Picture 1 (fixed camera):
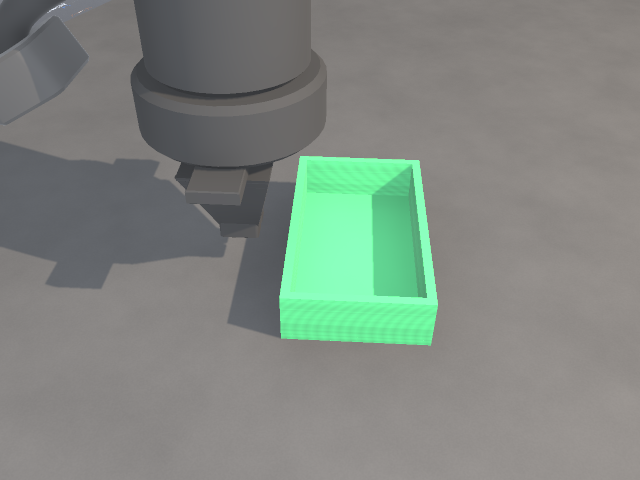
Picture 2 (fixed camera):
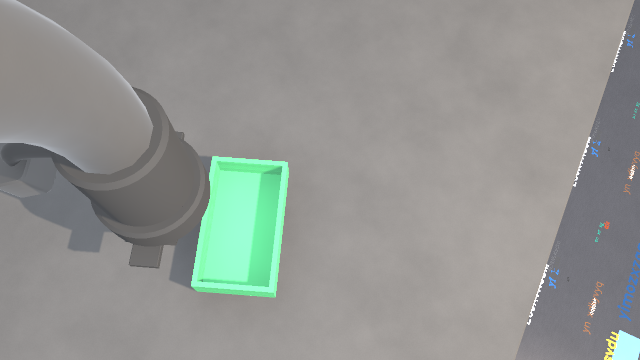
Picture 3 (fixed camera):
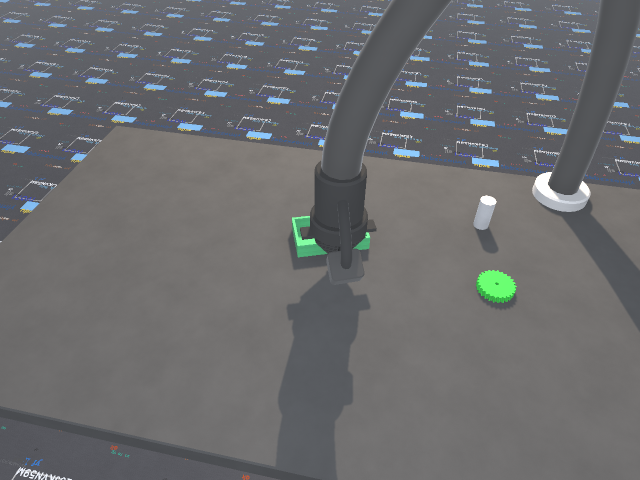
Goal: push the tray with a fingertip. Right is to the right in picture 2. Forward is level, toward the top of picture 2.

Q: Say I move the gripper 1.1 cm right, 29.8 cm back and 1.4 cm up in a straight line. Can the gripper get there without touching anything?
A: No.
